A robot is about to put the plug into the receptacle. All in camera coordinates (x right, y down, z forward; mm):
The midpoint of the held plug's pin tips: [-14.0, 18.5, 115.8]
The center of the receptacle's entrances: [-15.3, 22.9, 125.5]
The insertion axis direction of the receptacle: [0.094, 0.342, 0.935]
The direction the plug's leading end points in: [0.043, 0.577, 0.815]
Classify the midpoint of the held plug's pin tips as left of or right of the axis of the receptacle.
Right
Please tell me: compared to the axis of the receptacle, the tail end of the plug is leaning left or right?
Right
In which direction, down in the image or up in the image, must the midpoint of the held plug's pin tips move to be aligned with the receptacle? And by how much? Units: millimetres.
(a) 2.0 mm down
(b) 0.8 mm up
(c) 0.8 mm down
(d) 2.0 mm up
c
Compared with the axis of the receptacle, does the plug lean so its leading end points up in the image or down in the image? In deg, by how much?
15.2 deg down
